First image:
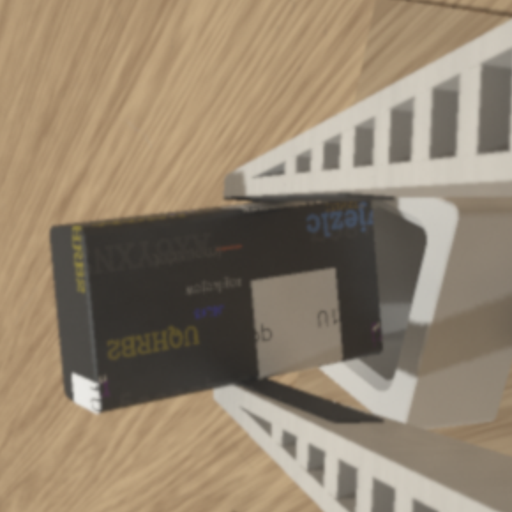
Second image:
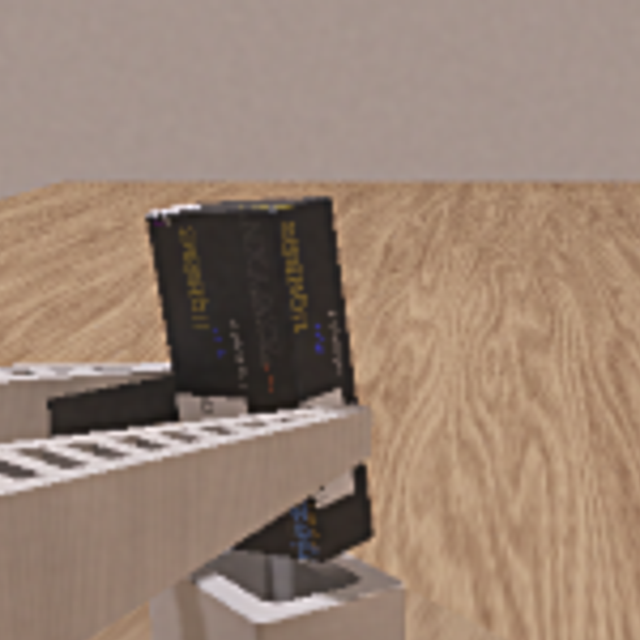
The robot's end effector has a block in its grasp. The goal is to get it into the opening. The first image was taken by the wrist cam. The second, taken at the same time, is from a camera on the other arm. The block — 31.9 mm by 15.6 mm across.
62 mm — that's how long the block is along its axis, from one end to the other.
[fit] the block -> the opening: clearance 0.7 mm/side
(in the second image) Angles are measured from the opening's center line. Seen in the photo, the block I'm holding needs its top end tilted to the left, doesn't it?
No

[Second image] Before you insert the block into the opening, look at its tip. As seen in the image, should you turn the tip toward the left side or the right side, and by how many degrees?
The left side, 6 degrees

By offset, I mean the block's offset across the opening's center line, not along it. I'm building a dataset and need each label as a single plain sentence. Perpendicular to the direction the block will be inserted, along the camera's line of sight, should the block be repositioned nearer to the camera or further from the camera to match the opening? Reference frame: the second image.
It should be repositioned further from the camera.

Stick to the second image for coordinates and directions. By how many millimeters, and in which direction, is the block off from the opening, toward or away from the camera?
3.1 mm toward the camera

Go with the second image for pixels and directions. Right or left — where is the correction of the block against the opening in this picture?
Left

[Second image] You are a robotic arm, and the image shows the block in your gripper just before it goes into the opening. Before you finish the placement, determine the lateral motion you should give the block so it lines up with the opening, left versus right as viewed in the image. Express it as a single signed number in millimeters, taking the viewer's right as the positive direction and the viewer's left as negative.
-3.4 mm

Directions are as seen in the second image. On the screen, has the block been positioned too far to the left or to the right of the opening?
It has been positioned too far to the right.
